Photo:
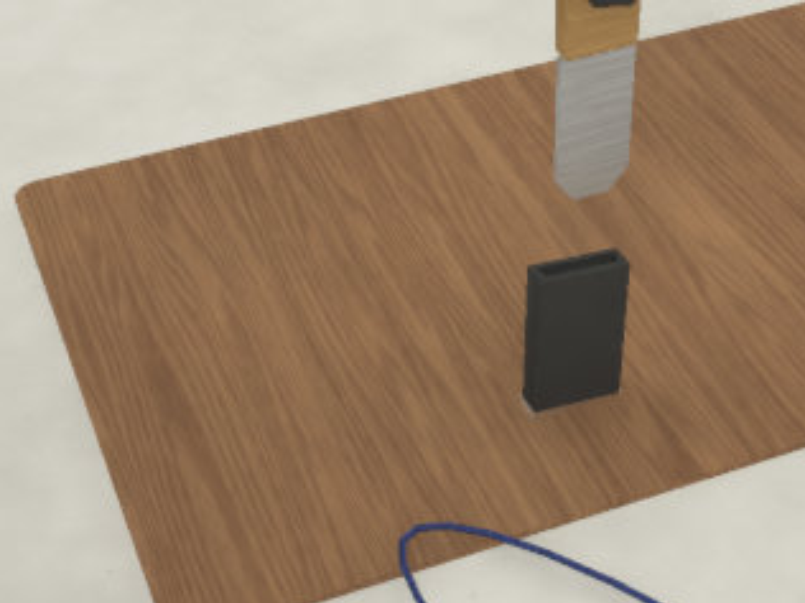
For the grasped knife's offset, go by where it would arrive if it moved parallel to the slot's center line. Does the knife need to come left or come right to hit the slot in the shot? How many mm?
Left, 2.1 mm

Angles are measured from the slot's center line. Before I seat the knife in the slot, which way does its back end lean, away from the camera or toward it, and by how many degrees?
Toward the camera, by 10 degrees.

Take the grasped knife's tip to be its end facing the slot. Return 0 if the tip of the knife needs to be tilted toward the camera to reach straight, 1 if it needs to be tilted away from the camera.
0

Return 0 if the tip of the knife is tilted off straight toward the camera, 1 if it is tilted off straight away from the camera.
1
